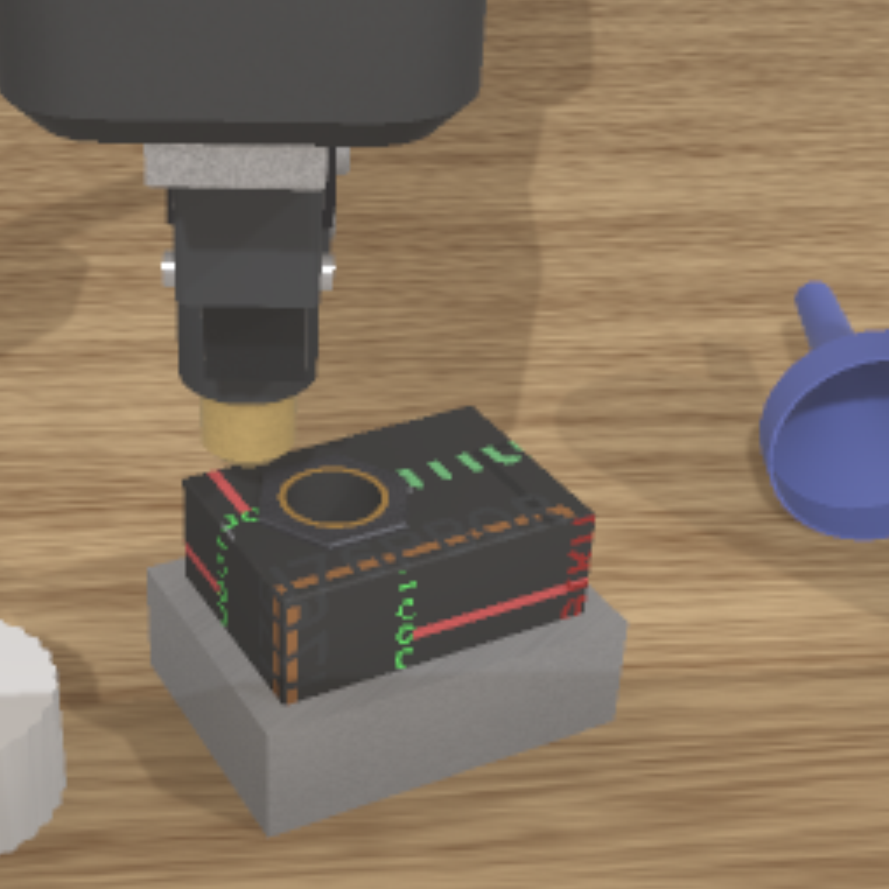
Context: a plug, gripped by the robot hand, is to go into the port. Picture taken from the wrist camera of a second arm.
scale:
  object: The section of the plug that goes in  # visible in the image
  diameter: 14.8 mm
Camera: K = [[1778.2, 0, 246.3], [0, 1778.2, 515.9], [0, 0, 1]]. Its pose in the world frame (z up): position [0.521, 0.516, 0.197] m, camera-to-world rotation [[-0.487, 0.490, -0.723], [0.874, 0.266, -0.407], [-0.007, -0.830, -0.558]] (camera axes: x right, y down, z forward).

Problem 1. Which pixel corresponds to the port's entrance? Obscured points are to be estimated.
(333, 496)

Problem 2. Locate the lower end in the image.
(248, 448)

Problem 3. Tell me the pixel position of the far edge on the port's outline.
(333, 471)

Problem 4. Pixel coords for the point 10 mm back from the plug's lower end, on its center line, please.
(248, 392)

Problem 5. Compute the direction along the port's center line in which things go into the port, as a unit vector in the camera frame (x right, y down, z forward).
[0.01, 0.83, 0.56]

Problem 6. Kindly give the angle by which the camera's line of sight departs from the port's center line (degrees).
57

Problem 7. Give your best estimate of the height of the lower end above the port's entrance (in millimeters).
10.1

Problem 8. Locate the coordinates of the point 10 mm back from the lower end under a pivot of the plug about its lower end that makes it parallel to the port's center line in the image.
(248, 392)

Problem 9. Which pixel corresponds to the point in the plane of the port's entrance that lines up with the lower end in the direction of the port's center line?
(249, 503)

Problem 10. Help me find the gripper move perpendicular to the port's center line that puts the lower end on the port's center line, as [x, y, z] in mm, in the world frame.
[-8.0, 11.0, 0.0]

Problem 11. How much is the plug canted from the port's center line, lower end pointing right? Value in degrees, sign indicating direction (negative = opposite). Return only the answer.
0

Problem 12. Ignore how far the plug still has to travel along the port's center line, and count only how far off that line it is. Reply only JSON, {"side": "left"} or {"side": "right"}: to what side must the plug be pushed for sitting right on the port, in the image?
{"side": "right"}

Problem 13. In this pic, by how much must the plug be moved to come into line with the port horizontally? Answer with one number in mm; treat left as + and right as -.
-13.4 mm

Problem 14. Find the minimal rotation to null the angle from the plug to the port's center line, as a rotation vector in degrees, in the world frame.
[0, 0, 0]

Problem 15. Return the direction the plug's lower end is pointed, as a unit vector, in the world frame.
[0.00, 0.00, -1.00]

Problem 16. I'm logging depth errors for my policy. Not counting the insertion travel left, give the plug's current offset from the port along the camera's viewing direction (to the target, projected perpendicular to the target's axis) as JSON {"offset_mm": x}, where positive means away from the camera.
{"offset_mm": -2.0}

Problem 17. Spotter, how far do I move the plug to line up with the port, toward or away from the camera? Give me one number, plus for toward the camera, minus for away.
-2.0 mm
